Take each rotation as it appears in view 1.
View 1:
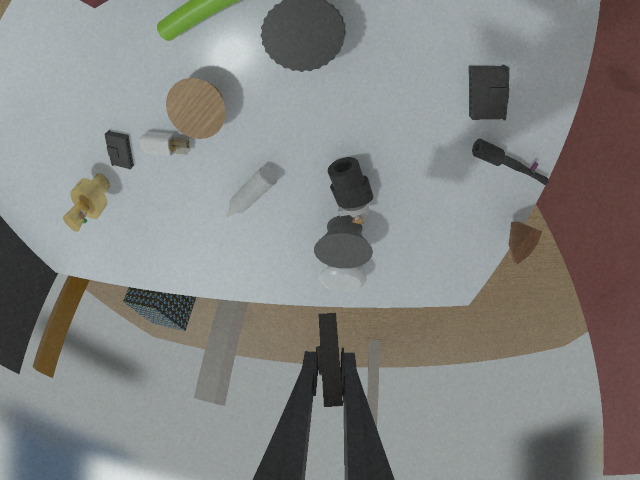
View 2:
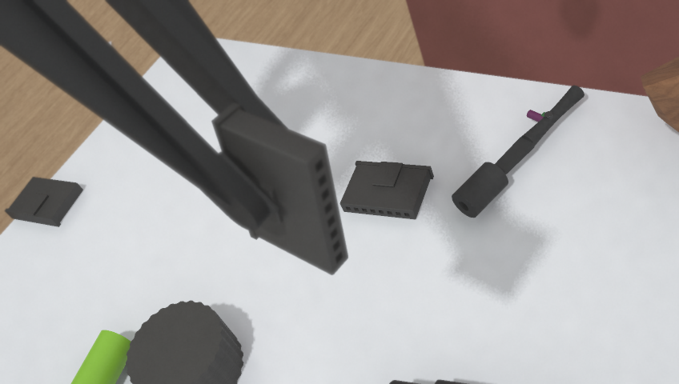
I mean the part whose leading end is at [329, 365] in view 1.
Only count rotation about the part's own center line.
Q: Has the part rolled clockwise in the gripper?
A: no
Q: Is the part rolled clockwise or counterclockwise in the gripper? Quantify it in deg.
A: counterclockwise, 6°
